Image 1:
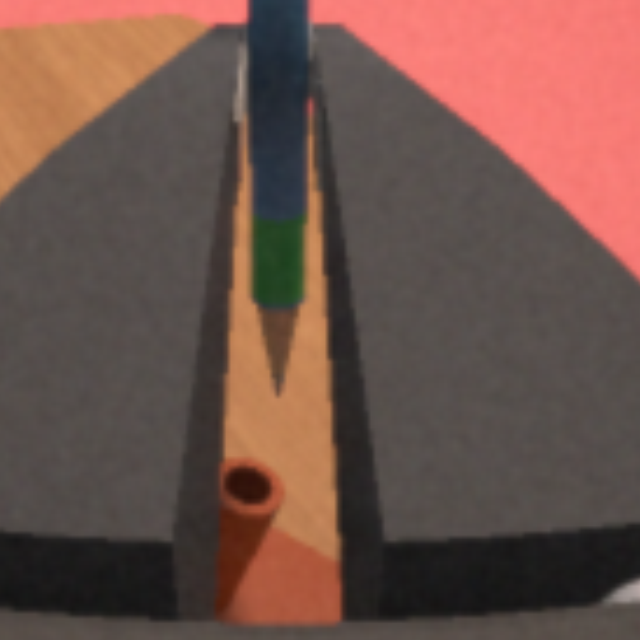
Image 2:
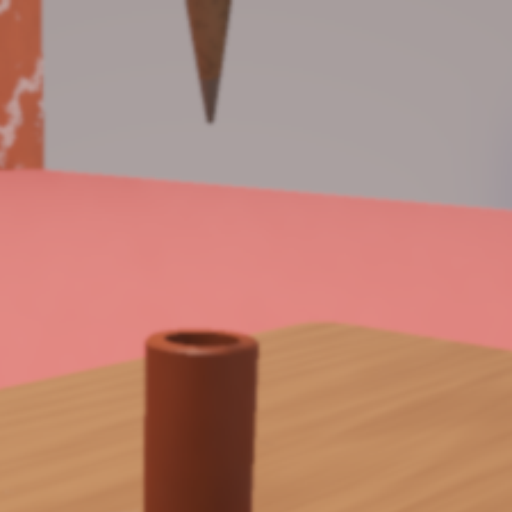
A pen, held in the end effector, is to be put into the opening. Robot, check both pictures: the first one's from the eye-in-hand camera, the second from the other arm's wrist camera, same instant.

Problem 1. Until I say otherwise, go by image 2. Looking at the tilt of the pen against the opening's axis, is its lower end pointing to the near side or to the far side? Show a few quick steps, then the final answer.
If it were straight, the pen would be seen about 88° from end-on
It's seen about 71° from end-on
Its rear end leans 88 - 71 = 17° to the near side, so its lower end points to the far side
=> Far side

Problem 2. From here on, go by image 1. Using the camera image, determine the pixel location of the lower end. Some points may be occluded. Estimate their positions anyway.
[278, 395]

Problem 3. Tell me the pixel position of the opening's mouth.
[248, 485]

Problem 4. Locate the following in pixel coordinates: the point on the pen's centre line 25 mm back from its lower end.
[278, 275]

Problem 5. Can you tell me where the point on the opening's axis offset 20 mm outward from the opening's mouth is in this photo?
[278, 417]

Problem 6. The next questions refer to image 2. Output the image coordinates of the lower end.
[210, 122]

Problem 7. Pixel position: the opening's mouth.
[202, 339]

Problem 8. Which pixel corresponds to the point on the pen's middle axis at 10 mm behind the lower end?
[209, 31]

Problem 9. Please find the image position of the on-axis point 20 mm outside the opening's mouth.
[206, 170]

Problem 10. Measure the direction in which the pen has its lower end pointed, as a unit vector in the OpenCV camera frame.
[0.02, 0.78, 0.62]

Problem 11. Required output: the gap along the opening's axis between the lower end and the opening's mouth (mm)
25.5

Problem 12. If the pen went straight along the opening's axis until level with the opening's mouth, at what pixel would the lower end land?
[204, 341]

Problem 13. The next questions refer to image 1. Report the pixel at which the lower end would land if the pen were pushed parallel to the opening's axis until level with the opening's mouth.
[239, 483]
